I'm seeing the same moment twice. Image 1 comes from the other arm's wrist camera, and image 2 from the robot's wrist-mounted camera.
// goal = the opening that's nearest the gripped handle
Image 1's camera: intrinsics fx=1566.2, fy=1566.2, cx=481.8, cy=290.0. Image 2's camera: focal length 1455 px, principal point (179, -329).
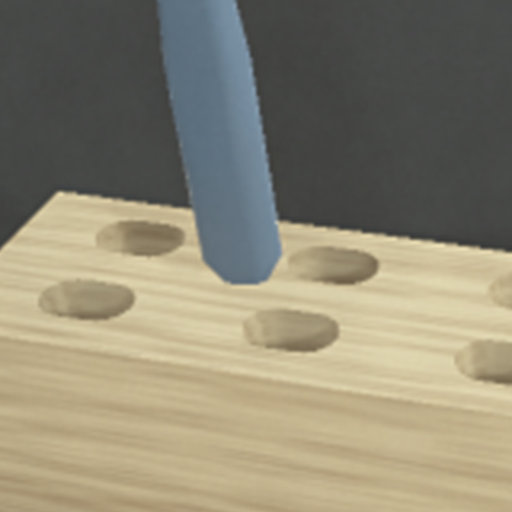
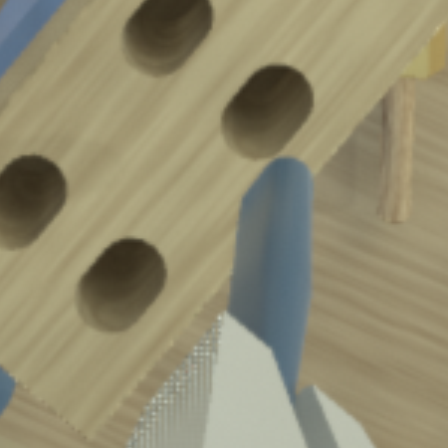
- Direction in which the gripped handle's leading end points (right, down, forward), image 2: [0.09, -0.07, 0.99]
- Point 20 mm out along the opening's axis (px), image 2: (269, 156)
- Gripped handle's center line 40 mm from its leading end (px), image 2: (268, 318)
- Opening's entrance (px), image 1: (289, 330)
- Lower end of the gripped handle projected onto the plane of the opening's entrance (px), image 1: (253, 344)
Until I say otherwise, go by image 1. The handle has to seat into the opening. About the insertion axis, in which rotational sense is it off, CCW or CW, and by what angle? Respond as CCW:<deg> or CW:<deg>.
CCW:3
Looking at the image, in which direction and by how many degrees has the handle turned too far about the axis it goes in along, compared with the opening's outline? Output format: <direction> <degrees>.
counterclockwise 3
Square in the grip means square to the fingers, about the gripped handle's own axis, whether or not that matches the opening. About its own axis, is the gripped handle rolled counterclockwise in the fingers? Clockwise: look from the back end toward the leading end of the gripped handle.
Yes
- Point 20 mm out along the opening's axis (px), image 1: (280, 226)
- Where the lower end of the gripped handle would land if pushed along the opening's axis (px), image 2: (274, 153)
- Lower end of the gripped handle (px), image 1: (246, 277)
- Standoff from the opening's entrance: 13.1 mm
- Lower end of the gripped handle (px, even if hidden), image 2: (276, 184)
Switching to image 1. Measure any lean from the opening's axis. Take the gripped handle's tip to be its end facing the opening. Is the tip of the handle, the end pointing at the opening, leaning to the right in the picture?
Yes
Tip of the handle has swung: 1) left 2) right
2
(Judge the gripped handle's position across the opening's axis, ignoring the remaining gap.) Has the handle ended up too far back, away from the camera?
No
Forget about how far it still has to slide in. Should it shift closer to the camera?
No
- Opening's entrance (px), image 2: (267, 112)
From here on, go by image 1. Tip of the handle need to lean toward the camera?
No
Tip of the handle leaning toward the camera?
Yes
